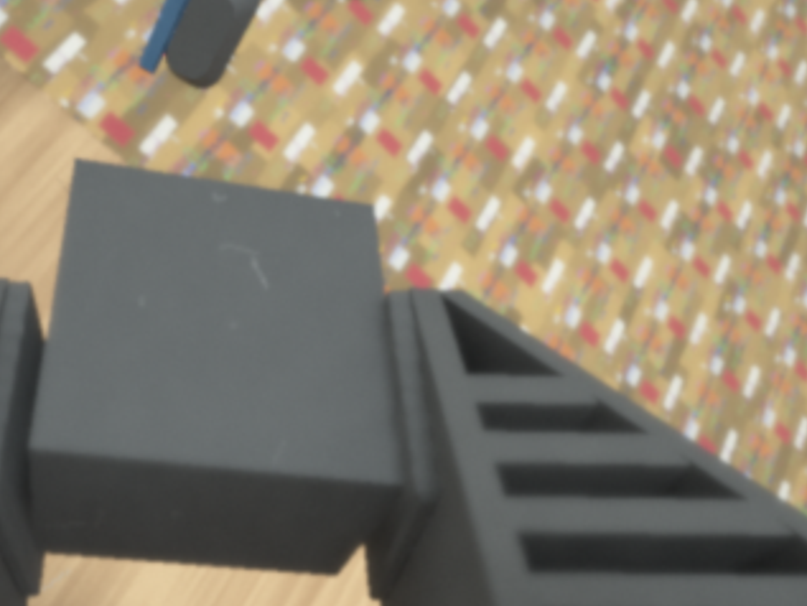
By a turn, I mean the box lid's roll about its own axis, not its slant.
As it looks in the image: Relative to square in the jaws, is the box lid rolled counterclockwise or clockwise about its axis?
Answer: Clockwise

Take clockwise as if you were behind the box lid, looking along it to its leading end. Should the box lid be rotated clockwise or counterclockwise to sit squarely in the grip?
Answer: Counterclockwise

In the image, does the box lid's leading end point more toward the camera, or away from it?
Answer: Away

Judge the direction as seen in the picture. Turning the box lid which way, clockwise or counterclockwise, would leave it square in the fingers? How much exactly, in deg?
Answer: 9° counterclockwise

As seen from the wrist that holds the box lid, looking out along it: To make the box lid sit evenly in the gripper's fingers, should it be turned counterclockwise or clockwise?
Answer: Counterclockwise
